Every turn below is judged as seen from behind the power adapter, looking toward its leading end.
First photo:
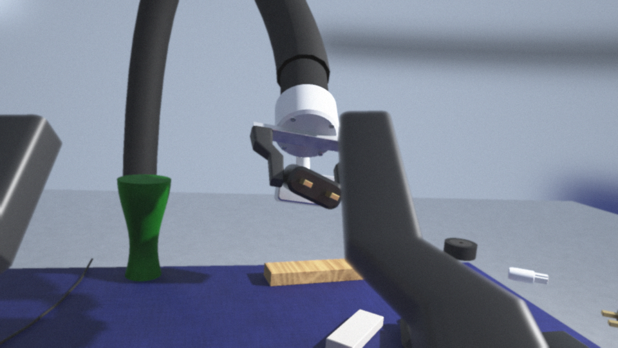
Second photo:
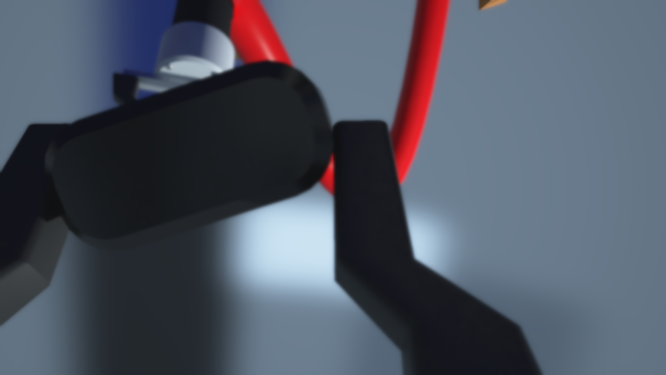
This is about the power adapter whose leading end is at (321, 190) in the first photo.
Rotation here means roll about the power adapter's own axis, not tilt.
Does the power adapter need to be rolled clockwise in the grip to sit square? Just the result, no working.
yes
